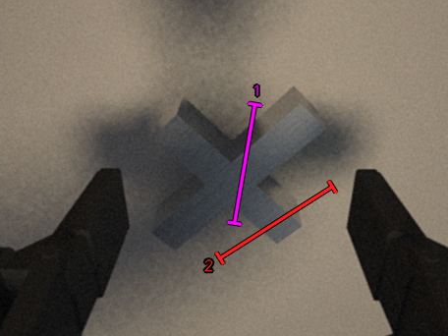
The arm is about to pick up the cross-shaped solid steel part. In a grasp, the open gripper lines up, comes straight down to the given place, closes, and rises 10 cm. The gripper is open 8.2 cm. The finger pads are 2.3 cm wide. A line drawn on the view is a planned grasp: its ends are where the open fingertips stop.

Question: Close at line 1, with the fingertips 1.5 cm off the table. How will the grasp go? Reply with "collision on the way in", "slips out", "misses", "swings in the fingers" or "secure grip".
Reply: secure grip
